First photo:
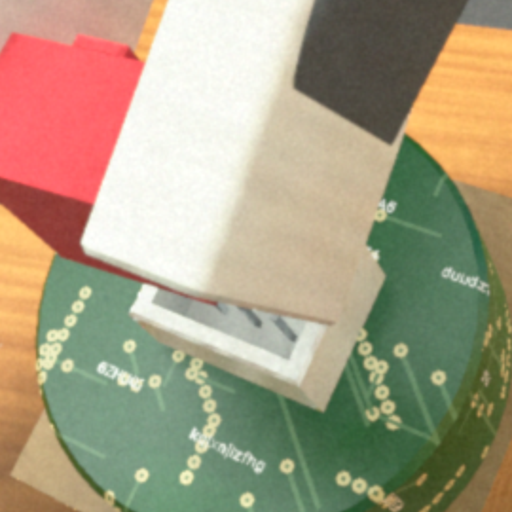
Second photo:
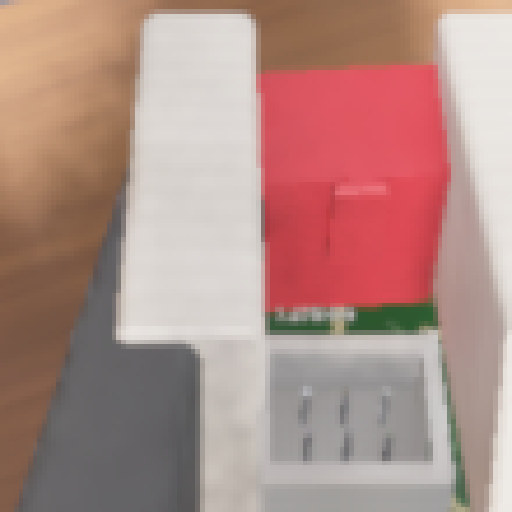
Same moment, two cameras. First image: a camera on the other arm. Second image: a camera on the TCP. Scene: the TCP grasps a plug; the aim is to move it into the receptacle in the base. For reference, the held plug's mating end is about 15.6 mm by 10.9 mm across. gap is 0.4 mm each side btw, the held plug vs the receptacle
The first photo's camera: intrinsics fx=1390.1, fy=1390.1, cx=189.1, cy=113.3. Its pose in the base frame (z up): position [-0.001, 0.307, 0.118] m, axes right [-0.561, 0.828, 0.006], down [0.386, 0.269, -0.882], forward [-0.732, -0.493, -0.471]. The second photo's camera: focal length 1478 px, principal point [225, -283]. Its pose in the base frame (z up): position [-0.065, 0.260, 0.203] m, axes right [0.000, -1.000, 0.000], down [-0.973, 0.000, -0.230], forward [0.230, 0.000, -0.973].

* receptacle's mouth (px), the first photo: [243, 278]
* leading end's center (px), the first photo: [162, 225]
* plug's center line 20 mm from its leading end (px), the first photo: [65, 120]
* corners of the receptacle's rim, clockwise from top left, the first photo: [201, 203], [339, 253], [288, 360], [150, 303]
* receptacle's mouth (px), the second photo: [348, 404]
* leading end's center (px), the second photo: [339, 254]
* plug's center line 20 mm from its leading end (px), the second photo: [350, 125]
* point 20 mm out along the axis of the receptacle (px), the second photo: [359, 300]
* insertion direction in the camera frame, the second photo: [0.00, 0.78, 0.62]
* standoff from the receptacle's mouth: 22.6 mm
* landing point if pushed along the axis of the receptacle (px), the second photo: [328, 374]
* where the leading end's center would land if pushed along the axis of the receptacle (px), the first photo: [244, 313]
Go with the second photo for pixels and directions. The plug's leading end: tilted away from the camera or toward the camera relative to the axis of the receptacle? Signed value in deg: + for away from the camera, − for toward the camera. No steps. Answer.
0
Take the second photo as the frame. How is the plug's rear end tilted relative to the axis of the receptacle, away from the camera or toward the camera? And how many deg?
0°
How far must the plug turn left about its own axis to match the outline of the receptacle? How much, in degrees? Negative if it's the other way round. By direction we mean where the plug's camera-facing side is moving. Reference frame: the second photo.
4
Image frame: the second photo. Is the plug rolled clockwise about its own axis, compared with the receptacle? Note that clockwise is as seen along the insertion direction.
no
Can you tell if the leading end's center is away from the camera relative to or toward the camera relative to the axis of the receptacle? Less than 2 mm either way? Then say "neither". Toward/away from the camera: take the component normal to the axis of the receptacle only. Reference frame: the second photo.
away
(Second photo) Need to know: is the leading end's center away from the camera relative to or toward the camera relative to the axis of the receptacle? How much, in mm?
away, 2.9 mm
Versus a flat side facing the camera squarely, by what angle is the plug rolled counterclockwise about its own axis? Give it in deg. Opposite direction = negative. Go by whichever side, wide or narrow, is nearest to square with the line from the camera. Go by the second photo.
12
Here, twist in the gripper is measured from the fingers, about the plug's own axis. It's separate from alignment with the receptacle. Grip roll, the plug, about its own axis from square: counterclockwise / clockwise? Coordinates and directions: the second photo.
counterclockwise
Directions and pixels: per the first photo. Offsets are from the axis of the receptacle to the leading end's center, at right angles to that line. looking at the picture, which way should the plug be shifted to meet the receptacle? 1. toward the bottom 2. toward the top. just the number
2
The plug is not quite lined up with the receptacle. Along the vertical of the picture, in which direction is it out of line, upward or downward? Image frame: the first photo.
Downward
